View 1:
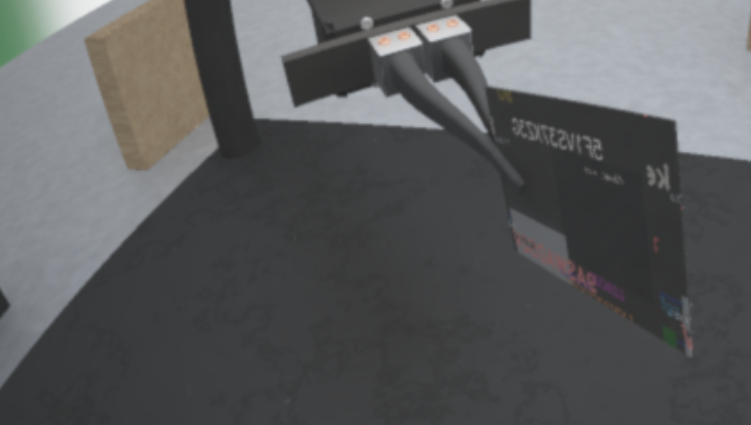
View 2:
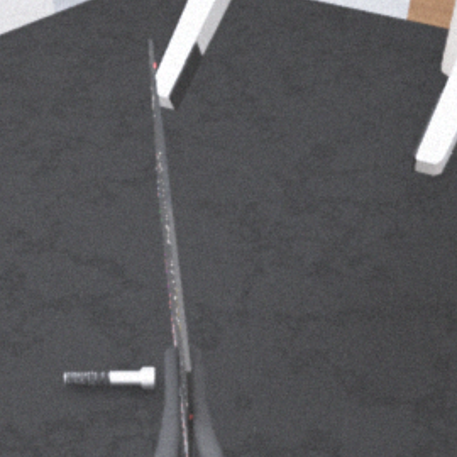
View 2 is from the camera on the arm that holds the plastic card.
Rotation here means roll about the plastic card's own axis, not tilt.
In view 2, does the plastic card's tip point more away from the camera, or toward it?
Away
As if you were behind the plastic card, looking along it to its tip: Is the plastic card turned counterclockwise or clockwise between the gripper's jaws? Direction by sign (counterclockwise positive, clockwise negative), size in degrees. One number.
2
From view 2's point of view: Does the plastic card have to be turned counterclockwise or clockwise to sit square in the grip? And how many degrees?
Clockwise, 2°
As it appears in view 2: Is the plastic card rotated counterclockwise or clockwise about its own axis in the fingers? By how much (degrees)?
Counterclockwise, 2°
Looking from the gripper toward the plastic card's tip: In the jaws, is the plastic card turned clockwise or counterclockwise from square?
Counterclockwise
